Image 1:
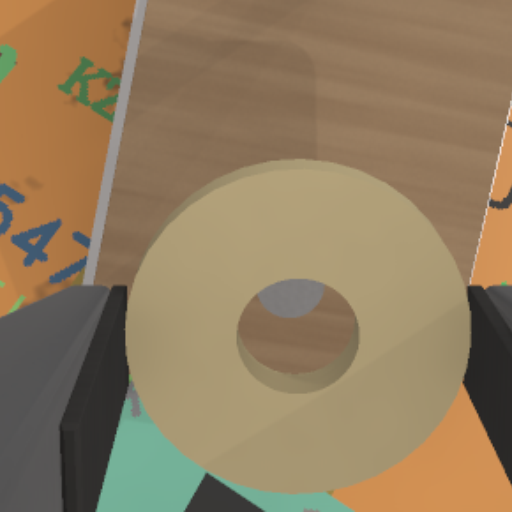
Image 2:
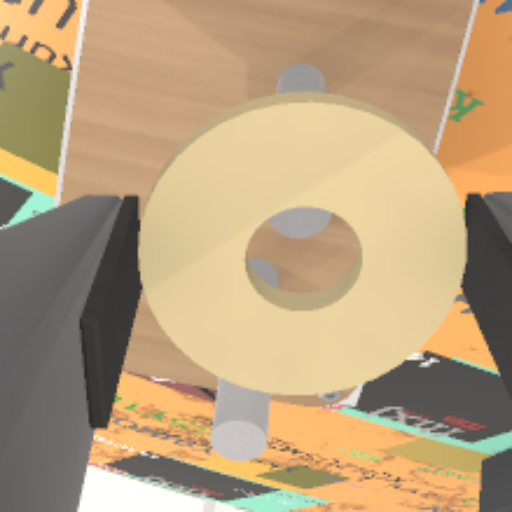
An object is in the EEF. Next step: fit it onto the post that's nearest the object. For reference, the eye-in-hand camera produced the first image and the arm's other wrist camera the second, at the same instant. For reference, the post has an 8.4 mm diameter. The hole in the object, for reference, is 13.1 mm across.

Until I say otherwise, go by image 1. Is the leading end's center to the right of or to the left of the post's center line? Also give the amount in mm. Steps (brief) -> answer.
Leading end at (295, 319), post at (290, 284)
Gap along the axis ≈ 10.0 mm
Pushed straight on, it lands at (286, 290)
Its miss has a component of 4.8 px to the left
Scale that way ≈ 8.18 px/mm
Offset = 4.8 / 8.18 = 0.6 mm
Answer: left, 0.6 mm

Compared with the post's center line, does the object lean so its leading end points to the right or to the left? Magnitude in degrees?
right, 4°

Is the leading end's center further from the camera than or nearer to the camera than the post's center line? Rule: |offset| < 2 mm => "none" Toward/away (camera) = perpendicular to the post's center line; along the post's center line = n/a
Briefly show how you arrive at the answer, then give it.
Image 1: leading end at (295, 319), post at (290, 284)
Image 2: leading end at (302, 243), post at (299, 209)
Let g be the gap along the axis, d the offset away from image 1's camera, and s the offset to the right in image 1
s ≈ -0.6 mm
In image 1 it looks 3.7 mm out along the axis: 0.33 g + 0.94 d + 0.01 s = 3.7
In image 2 it looks 4.0 mm out along the axis: 0.46 g - 0.85 d + 0.26 s = 4.0
Solving: g = 9.9 mm, d = 0.5 mm
Answer: none
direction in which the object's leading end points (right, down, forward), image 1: [0.00, -0.17, 0.98]
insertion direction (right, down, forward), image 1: [-0.05, -0.10, 0.99]
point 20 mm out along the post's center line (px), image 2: (297, 294)
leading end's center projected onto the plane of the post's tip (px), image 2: (302, 205)

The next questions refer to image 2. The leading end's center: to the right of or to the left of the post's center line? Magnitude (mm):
right, 0.4 mm

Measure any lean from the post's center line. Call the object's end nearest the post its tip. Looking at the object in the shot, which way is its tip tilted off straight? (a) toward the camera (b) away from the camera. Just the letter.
b

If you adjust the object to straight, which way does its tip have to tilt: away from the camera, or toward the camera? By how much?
Toward the camera, 4 degrees
